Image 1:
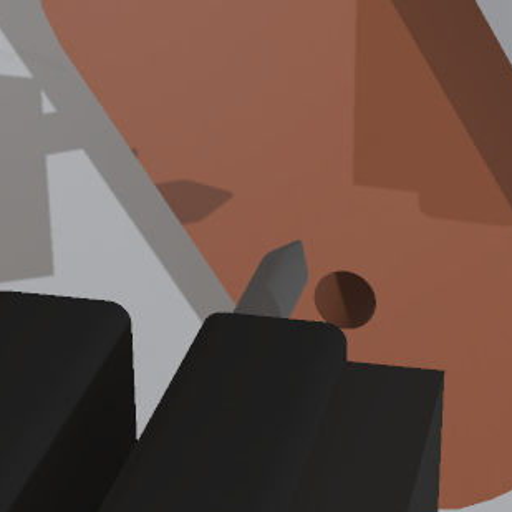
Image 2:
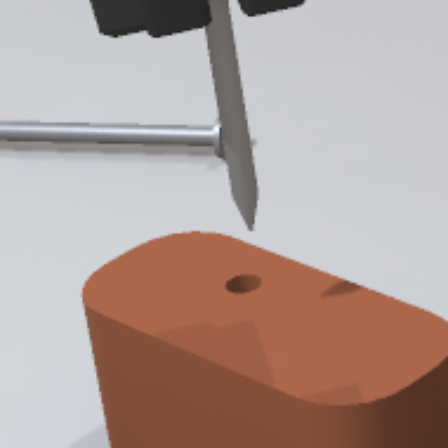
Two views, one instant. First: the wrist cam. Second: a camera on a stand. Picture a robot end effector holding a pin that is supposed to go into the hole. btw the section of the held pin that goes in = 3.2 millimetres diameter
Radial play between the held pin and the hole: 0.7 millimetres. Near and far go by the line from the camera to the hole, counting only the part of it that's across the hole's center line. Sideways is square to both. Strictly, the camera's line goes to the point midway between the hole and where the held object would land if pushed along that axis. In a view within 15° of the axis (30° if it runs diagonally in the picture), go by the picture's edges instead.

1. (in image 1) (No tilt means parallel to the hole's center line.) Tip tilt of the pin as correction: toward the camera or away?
As correction, the tip should be tilted 2.3° away from the camera.

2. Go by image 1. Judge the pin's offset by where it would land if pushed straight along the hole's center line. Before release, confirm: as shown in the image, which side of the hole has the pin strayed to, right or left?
Left

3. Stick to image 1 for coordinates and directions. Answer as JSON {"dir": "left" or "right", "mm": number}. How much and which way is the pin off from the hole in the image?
{"dir": "left", "mm": 4.6}

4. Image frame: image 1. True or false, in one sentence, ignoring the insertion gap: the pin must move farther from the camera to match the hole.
True, it must move farther from the camera.

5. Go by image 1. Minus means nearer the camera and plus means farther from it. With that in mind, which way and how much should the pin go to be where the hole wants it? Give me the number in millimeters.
+7.5 mm

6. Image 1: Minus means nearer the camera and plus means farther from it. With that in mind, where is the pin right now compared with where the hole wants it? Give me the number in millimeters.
-7.5 mm
